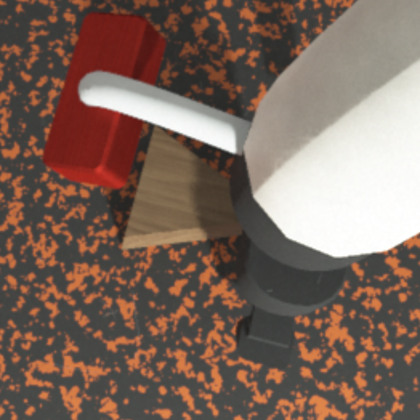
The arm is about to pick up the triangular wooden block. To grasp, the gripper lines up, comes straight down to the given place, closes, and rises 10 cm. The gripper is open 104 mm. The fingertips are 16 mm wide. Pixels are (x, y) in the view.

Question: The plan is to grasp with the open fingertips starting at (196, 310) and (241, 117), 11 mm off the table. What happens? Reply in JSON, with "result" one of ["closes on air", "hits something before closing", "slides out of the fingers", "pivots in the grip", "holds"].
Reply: {"result": "holds"}
